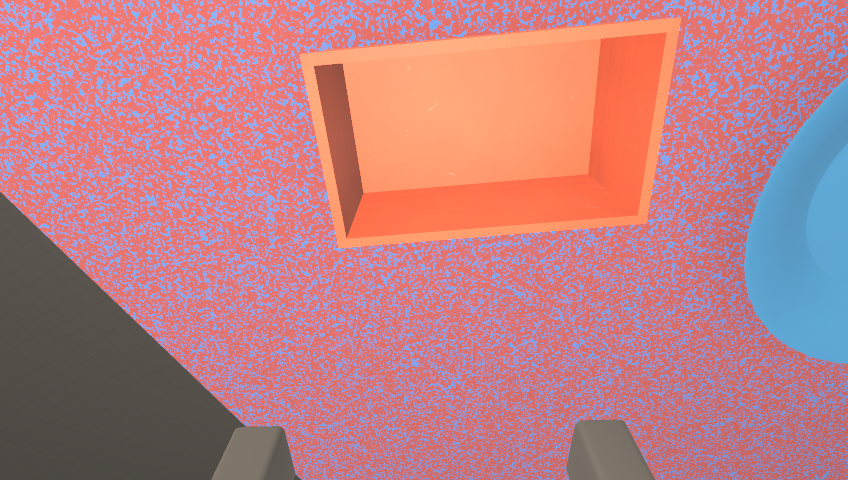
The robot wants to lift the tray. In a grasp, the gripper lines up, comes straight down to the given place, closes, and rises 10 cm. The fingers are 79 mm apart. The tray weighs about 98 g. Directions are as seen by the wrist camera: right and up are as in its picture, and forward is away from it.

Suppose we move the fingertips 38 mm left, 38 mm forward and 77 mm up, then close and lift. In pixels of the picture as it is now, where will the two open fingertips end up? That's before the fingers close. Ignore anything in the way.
(222, 195) and (431, 191)

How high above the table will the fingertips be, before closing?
60 mm

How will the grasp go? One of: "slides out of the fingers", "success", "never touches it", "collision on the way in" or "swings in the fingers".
never touches it
